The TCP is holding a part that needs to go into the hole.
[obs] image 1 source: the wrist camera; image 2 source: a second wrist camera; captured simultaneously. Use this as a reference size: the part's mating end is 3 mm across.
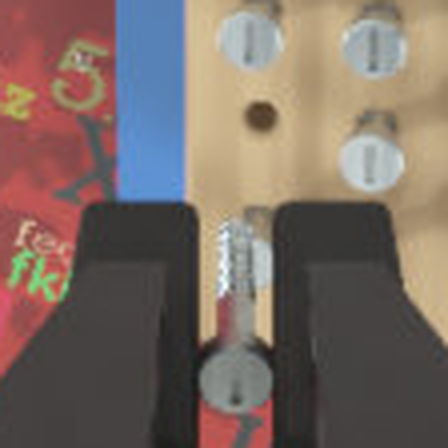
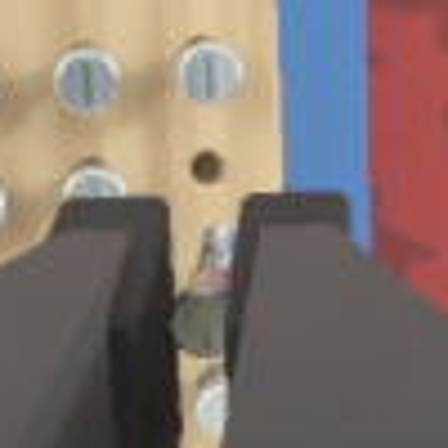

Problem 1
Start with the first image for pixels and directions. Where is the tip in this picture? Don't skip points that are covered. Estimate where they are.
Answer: [235, 233]

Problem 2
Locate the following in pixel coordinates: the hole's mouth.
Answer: [260, 118]

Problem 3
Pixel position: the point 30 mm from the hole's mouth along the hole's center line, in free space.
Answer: [206, 285]

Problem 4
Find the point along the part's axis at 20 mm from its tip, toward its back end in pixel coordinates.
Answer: [235, 373]

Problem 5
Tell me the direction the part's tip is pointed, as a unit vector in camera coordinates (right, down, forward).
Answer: [0.00, -0.24, 0.97]

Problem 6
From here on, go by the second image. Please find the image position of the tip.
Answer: [220, 238]

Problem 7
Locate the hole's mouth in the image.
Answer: [207, 170]

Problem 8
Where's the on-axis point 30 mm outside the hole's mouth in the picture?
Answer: [243, 269]

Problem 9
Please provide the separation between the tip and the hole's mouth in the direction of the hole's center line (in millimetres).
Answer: 21.6 mm

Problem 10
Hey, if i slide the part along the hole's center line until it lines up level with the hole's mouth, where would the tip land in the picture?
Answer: [196, 170]

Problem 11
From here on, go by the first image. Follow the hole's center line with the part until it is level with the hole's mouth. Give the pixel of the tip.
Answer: [271, 120]

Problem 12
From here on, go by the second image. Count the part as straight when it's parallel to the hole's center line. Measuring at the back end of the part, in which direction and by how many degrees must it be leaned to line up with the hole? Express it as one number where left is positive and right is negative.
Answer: -9°
